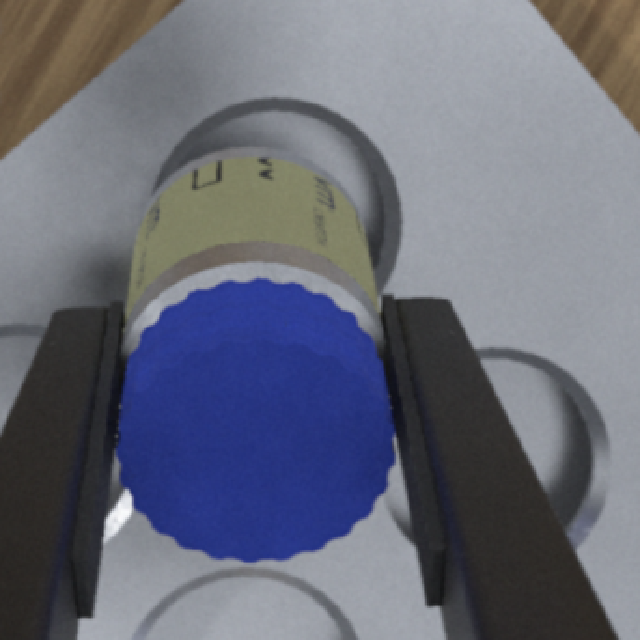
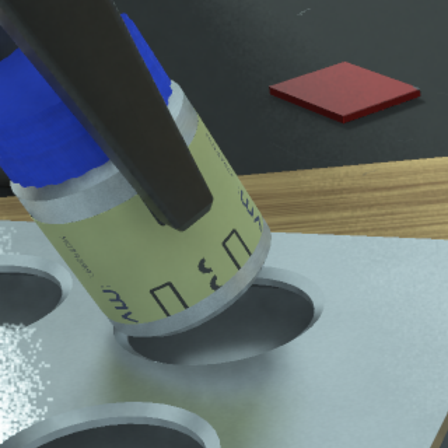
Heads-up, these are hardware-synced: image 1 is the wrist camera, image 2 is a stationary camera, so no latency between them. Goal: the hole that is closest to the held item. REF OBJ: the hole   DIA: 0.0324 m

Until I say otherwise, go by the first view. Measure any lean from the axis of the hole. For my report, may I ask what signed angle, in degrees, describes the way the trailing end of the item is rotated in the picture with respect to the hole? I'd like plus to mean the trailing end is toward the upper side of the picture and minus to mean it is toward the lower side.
-22°

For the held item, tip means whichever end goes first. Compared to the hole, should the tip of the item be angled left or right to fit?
Left.

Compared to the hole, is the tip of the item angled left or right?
Right.

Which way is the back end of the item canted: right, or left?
It's canted left.

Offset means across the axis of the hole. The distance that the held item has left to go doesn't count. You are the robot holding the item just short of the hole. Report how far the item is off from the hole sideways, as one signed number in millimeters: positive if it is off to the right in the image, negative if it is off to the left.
-4 mm

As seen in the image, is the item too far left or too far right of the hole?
Too far left

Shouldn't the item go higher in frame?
Yes

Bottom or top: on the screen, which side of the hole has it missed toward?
bottom
